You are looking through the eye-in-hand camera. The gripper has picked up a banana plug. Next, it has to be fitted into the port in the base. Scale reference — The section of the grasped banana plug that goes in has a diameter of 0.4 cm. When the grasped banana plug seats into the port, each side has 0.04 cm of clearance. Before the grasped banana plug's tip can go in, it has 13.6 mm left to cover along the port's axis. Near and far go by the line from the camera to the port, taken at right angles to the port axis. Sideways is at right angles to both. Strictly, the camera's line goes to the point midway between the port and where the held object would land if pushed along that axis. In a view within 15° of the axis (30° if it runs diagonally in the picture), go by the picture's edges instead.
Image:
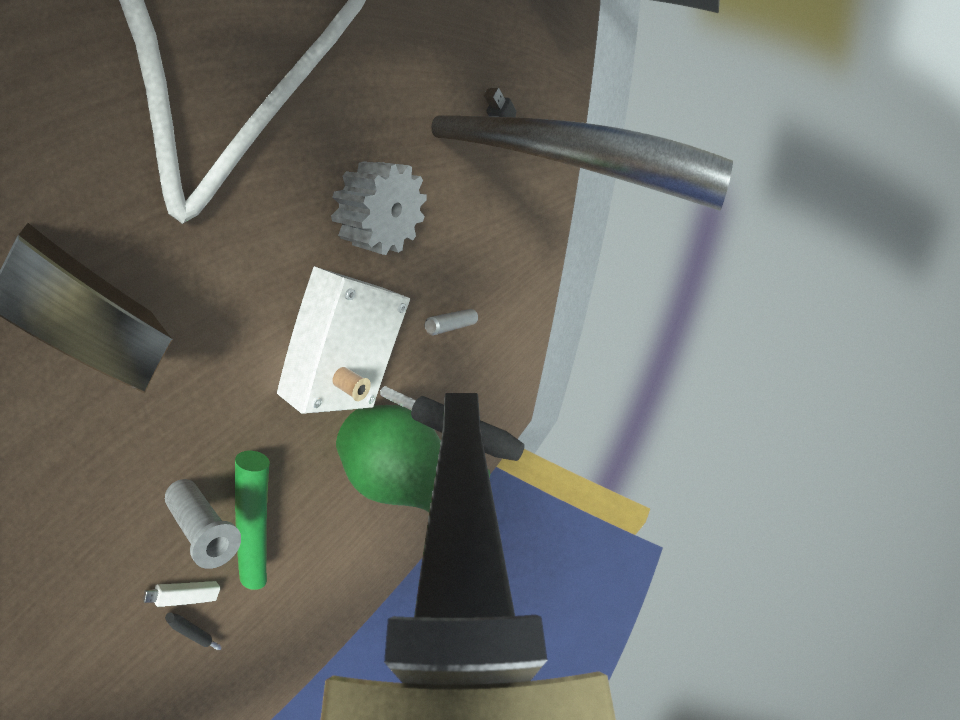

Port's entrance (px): x=361, y=389
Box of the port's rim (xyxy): [357, 384, 365, 395]
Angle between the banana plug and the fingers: 56°
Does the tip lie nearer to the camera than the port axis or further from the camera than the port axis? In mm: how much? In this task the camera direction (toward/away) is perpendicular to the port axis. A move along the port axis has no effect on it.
Nearer, 6 mm
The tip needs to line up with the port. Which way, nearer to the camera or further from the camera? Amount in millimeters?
Further, 6 mm
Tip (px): x=382, y=390
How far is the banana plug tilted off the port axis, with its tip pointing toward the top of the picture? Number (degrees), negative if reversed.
-4
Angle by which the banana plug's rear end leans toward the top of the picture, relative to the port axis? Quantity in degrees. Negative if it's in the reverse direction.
4
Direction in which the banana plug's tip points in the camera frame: [-0.85, -0.30, 0.43]
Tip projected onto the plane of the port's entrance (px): x=358, y=376
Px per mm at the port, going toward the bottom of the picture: 2.4
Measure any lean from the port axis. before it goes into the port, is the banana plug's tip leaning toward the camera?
no
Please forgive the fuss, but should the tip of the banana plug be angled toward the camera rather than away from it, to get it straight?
Yes
